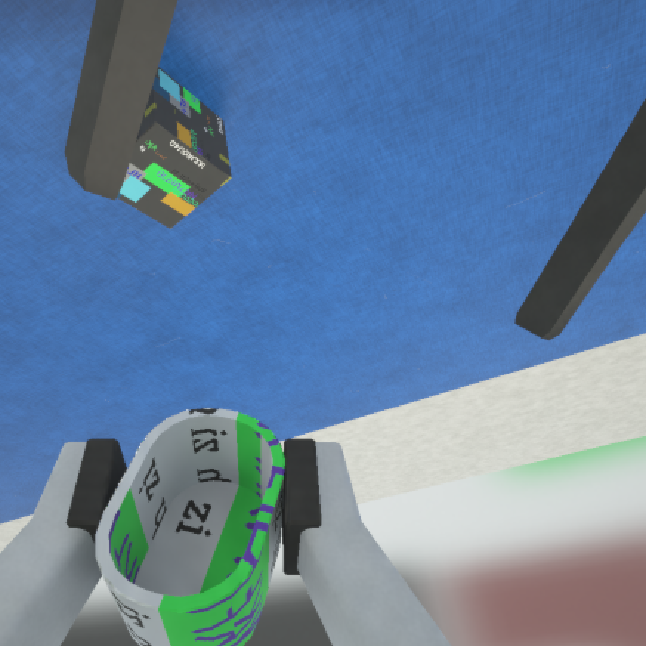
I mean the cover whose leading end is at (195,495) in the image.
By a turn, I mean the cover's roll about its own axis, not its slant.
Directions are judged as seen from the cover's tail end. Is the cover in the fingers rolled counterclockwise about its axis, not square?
yes
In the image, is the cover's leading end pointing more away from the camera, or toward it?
toward
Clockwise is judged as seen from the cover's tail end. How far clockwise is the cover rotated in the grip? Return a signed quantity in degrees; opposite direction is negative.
-16
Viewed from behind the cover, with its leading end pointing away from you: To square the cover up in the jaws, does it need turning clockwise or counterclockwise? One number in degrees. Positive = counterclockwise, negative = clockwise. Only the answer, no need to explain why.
-16
